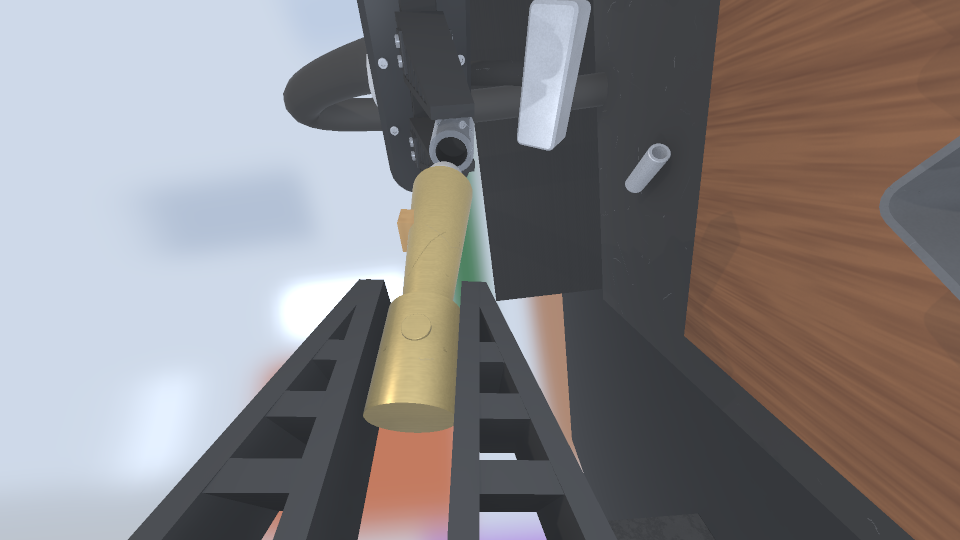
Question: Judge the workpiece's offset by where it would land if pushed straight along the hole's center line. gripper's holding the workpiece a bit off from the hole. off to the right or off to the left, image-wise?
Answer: to the left
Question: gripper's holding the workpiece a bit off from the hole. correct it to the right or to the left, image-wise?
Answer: to the right
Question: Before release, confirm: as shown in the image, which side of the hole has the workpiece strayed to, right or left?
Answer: Left
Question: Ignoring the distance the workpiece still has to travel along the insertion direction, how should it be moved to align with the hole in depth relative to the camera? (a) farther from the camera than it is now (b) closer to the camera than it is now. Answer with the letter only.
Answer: a
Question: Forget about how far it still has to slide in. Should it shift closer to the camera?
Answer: No
